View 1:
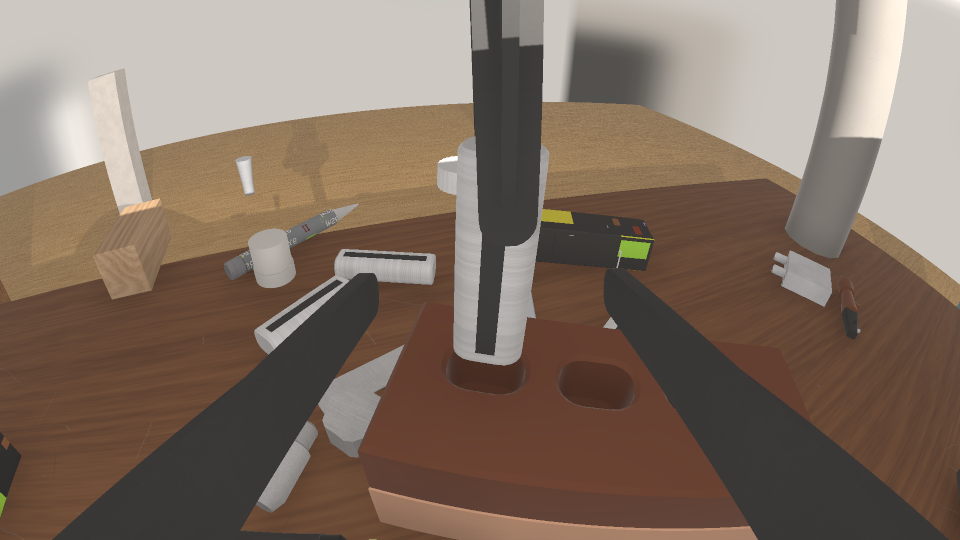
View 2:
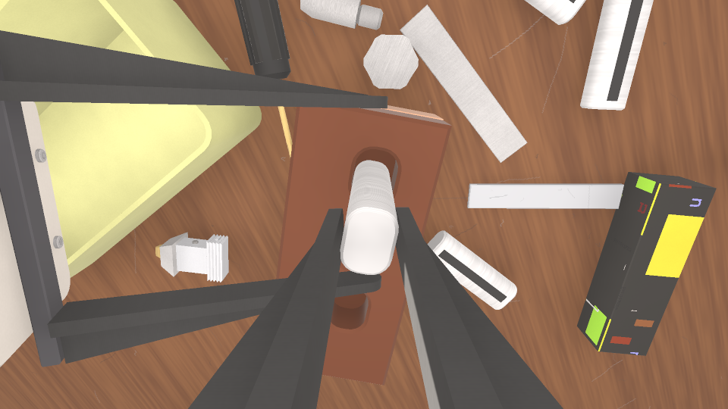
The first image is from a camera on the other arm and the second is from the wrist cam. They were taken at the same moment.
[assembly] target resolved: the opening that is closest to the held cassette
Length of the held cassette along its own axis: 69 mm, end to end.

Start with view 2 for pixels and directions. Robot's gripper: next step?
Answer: Shift the held cassette 2 mm right. Then push it straight in.
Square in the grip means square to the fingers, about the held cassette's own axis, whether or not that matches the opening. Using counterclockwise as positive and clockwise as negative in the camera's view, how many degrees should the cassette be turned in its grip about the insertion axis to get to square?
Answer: +12°
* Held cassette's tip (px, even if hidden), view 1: (487, 347)
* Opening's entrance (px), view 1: (486, 365)
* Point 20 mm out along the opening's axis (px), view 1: (490, 323)
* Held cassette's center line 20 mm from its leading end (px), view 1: (491, 300)
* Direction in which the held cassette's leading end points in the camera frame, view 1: [-0.05, 0.83, 0.56]
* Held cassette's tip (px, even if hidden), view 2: (370, 183)
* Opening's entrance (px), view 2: (374, 177)
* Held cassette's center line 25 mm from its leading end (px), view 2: (369, 199)
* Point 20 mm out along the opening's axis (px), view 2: (374, 188)
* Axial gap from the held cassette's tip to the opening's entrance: 11 mm
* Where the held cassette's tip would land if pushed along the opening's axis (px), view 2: (370, 177)
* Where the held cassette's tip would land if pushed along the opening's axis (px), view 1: (486, 370)
